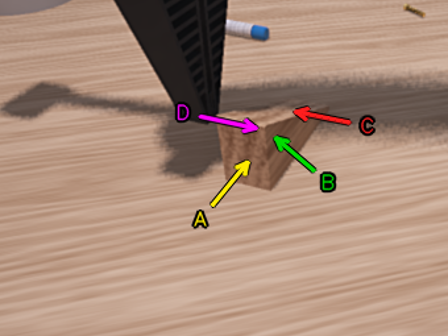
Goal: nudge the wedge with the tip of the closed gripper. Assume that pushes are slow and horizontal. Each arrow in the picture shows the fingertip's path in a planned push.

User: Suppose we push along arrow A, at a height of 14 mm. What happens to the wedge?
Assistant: It slides along with almost no turn.
